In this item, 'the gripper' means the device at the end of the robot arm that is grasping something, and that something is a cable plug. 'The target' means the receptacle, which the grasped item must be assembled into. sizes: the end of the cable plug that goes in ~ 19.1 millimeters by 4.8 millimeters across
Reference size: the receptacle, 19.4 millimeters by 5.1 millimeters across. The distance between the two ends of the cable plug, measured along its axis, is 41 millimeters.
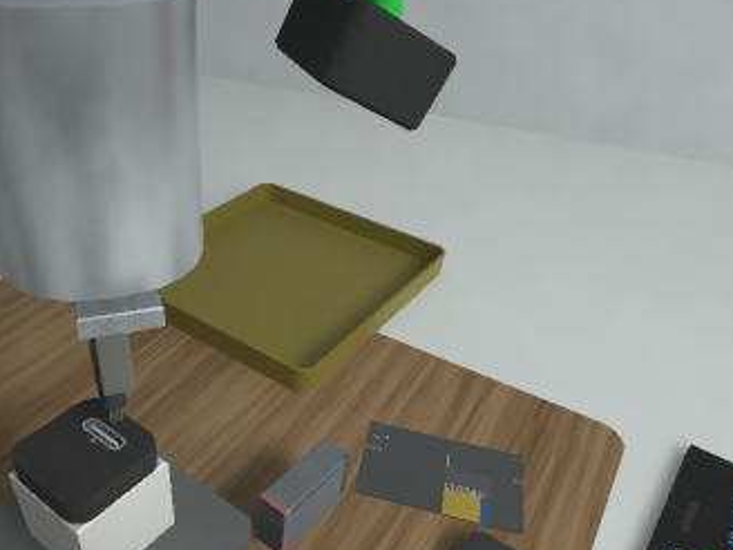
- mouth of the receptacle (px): (103,433)
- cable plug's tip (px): (113,405)
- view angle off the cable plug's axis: 47°
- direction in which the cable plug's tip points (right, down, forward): [-0.04, 0.73, 0.68]
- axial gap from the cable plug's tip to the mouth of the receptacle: 6.1 mm
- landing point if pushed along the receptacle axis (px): (115,416)
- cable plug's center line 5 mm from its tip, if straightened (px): (111,396)

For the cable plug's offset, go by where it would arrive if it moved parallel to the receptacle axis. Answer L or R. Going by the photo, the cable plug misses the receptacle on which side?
R

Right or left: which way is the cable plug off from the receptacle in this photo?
It's off to the right.

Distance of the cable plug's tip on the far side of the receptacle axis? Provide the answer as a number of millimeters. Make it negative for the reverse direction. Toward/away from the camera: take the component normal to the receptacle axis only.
8.3

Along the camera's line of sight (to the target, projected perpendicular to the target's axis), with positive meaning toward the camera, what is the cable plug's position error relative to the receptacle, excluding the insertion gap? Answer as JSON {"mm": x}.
{"mm": -8.3}

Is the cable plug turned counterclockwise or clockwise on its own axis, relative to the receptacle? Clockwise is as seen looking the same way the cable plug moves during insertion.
clockwise

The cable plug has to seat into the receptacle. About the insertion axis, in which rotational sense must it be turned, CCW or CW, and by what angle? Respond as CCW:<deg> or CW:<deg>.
CCW:32
